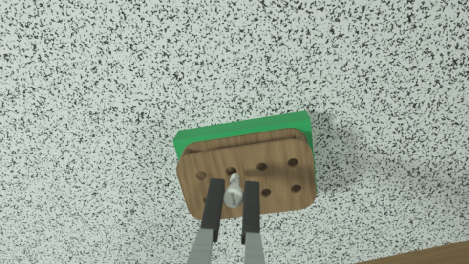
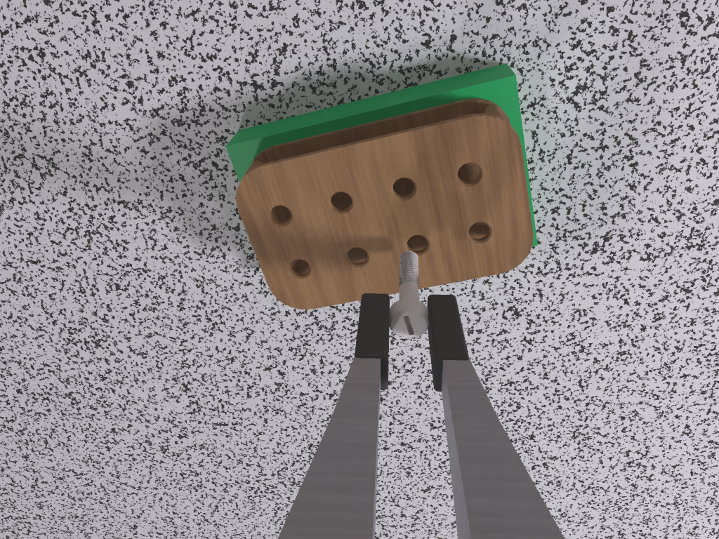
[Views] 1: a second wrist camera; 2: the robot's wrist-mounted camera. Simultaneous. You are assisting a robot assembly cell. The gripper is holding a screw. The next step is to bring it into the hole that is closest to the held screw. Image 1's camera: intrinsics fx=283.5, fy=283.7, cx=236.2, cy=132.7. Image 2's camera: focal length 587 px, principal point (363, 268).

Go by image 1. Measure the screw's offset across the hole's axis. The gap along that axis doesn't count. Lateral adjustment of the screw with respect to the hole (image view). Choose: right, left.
Left
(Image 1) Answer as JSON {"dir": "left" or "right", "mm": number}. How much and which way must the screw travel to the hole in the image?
{"dir": "left", "mm": 3}
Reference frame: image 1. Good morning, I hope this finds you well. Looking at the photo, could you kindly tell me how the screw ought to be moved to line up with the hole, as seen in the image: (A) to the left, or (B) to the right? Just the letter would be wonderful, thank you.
A
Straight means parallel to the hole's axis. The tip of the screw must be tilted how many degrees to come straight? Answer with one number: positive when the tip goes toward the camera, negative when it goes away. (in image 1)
+10°
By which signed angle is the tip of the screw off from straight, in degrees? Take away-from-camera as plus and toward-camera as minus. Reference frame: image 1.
+10°
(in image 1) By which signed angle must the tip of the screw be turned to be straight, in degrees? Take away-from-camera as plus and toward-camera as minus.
-10°
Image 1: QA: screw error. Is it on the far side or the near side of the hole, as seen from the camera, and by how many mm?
Near side, 1 mm
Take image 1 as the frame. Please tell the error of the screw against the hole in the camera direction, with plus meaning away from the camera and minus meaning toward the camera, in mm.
-1 mm
